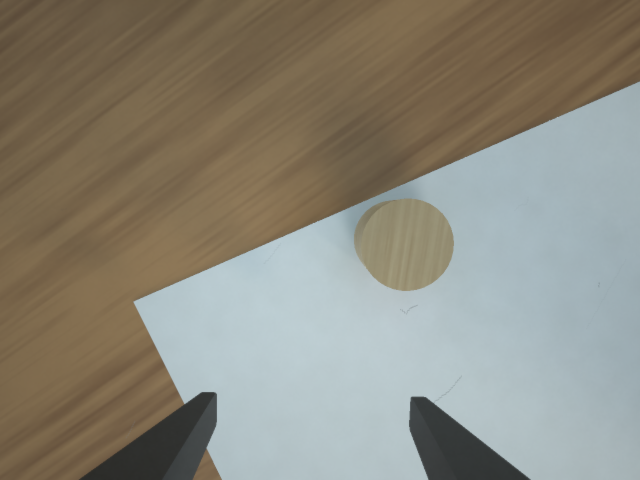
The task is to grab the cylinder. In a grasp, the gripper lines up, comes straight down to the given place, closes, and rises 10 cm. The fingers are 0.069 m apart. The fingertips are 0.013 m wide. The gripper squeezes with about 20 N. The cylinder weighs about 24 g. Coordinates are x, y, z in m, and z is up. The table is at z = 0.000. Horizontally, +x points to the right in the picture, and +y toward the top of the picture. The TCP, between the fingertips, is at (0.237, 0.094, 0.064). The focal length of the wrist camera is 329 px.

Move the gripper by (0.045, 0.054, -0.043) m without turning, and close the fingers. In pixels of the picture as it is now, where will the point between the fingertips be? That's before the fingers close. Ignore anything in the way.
(409, 245)

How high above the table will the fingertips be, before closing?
0.021 m

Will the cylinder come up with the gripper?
Yes

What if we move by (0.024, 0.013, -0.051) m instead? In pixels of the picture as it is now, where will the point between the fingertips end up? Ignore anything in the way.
(362, 325)

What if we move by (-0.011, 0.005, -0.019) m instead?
(288, 369)

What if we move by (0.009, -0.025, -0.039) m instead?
(333, 408)
